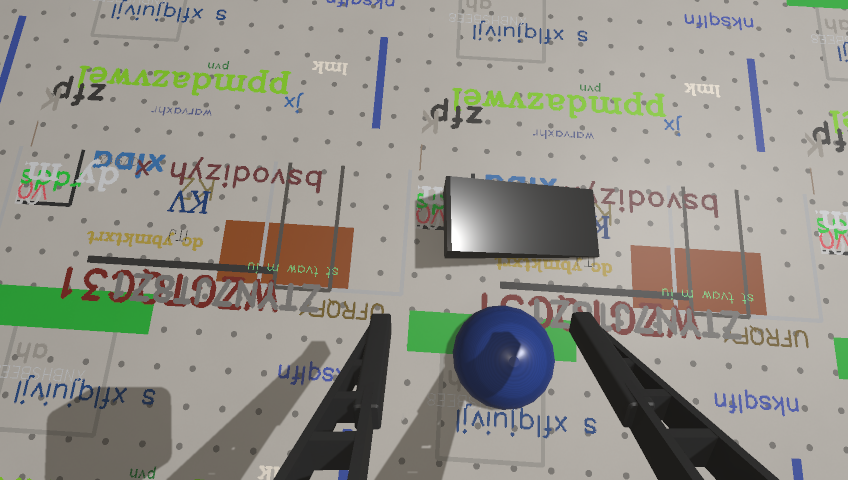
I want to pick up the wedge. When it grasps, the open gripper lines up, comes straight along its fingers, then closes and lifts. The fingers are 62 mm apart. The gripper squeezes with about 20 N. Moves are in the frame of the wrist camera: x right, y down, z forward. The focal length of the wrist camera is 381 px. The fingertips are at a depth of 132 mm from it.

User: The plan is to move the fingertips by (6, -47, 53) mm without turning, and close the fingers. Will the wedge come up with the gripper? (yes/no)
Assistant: no
